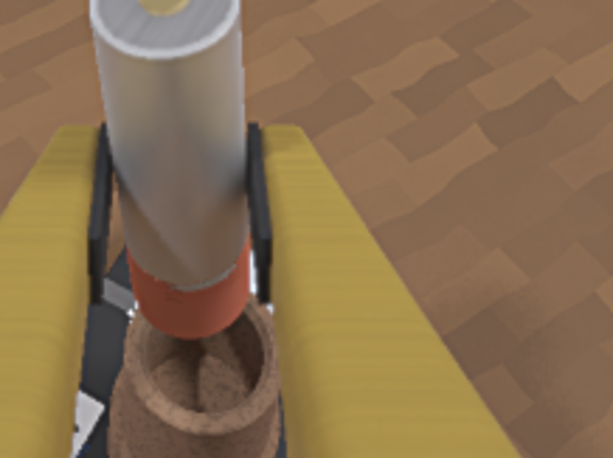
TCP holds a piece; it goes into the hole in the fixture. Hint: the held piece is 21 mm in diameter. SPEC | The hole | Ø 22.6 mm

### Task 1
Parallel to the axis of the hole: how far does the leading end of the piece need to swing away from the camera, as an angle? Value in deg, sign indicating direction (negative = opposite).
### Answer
-2

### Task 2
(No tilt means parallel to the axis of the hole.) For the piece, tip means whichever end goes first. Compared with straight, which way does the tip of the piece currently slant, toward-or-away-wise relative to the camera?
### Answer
Away from the camera

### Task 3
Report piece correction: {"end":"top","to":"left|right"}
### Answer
{"end":"top","to":"right"}

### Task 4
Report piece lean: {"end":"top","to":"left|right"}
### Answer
{"end":"top","to":"left"}

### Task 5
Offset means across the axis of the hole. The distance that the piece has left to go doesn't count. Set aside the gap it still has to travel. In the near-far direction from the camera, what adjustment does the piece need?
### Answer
Move it farther from the camera.
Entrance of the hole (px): [205, 347]
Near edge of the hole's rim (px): [197, 408]
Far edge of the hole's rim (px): [213, 292]
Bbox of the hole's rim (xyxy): [146, 291, 264, 409]
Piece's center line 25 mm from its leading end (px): [183, 194]

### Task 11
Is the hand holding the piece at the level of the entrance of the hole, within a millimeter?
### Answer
No
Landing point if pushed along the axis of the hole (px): [182, 348]
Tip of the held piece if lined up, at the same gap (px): [216, 280]
